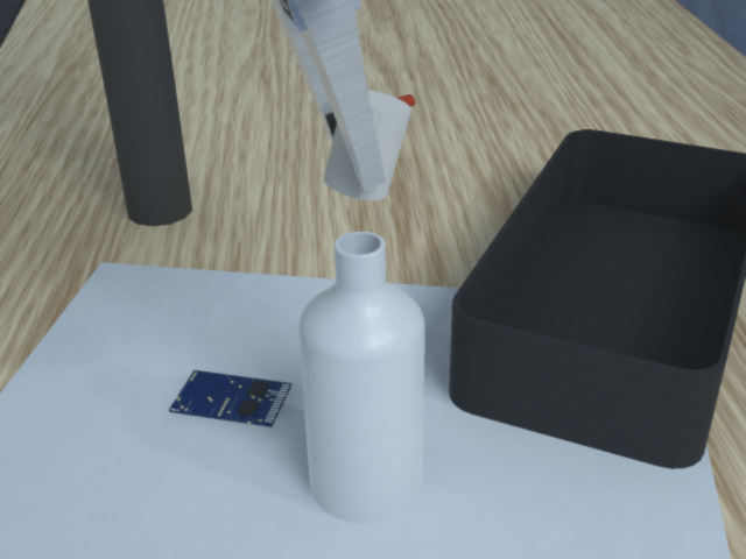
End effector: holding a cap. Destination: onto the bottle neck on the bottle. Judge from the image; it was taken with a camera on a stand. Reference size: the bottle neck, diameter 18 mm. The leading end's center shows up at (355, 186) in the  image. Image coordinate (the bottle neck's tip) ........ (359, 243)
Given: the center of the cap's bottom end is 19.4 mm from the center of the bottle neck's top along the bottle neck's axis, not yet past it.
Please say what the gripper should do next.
Swing the cap's top 16° to the left and 5° toward the viewer, pivoting on its leading end. Move the cap 1 mm to the right and 6 mm toward the viewer. Then guide it straight on.
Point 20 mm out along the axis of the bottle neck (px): (358, 192)
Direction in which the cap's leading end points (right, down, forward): [-0.25, 0.86, 0.44]
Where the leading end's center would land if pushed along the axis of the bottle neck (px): (356, 235)
